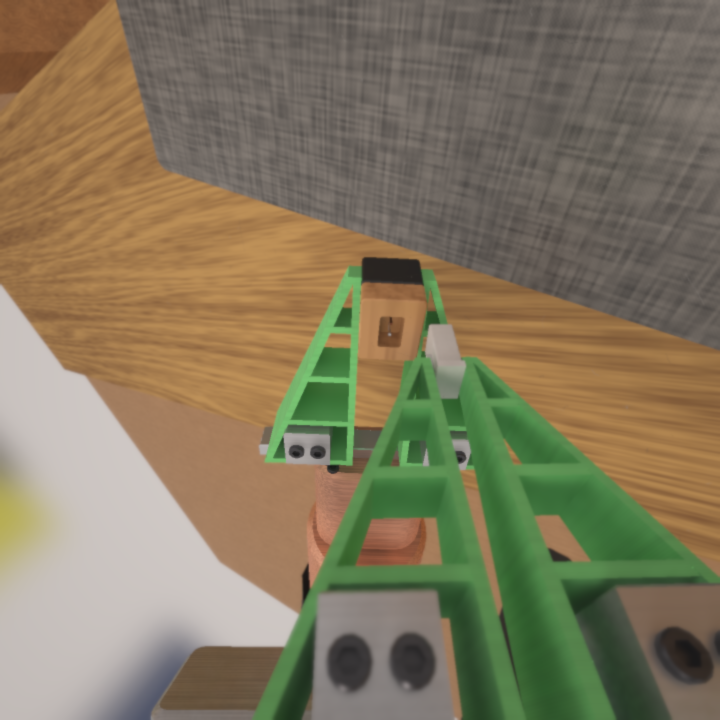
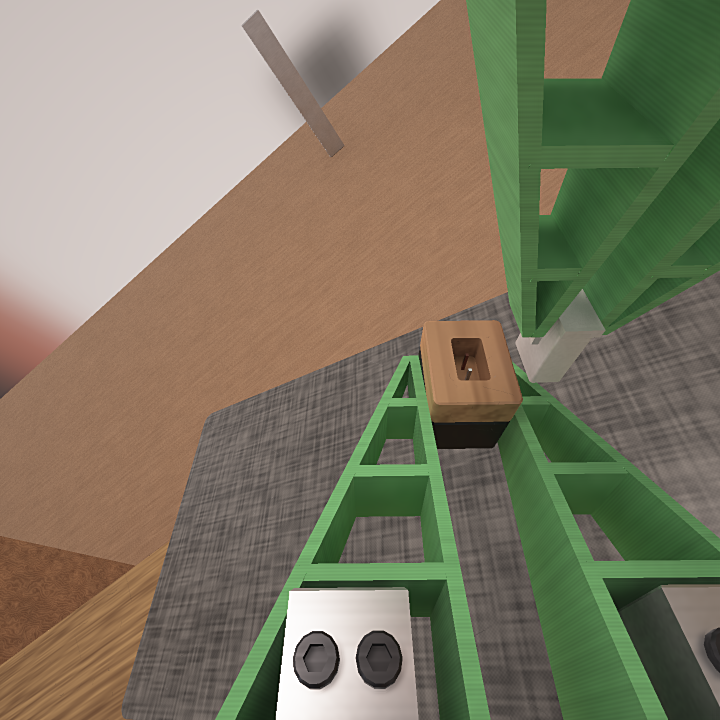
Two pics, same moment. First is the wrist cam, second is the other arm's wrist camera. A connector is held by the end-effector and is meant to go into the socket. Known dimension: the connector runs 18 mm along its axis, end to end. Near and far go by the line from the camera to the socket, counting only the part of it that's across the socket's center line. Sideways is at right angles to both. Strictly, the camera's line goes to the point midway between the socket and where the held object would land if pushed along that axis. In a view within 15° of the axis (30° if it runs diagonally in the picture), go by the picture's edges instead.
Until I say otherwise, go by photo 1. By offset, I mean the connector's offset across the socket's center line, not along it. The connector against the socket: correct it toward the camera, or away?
toward the camera
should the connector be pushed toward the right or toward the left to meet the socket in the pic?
toward the left
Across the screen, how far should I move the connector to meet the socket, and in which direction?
13.7 mm to the left
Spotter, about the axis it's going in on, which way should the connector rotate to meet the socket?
Clockwise
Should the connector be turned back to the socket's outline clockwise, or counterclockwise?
clockwise
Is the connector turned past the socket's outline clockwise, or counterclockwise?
counterclockwise
